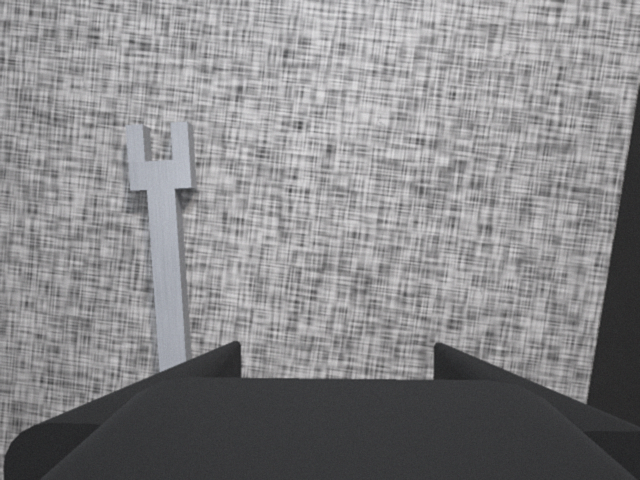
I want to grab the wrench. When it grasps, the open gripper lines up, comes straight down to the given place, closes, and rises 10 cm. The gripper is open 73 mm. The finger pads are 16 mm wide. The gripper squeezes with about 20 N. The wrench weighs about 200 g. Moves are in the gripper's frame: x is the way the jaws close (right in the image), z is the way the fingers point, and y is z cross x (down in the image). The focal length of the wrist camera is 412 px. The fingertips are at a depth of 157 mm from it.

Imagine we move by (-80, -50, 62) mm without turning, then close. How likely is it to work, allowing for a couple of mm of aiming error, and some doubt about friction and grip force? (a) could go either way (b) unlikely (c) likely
c

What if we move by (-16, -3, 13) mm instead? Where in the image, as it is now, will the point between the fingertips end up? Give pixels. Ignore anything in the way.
(298, 344)

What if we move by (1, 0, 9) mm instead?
(340, 354)

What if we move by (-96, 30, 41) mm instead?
(142, 389)

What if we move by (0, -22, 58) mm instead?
(337, 280)

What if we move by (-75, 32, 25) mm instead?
(171, 411)

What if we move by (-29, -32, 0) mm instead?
(259, 279)
